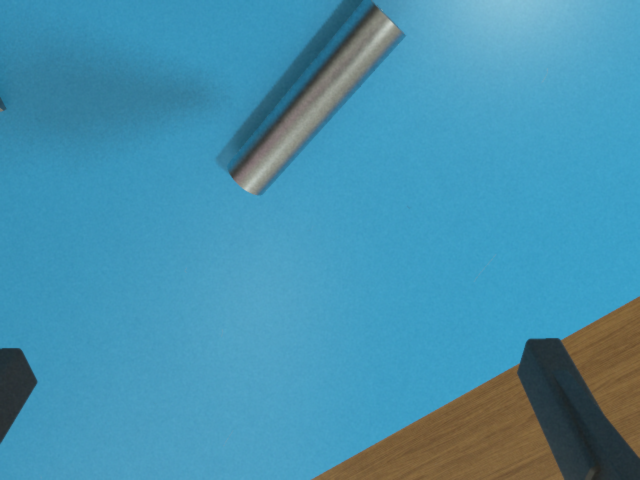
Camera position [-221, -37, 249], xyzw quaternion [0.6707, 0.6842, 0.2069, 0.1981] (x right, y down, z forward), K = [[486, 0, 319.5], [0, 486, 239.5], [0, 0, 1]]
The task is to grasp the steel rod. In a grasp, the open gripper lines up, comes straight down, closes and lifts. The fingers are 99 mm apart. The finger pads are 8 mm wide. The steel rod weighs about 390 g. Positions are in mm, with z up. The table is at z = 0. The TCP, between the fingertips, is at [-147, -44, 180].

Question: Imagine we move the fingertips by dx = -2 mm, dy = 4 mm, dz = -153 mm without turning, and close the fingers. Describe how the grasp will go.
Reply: The fingers miss it, and close on air.
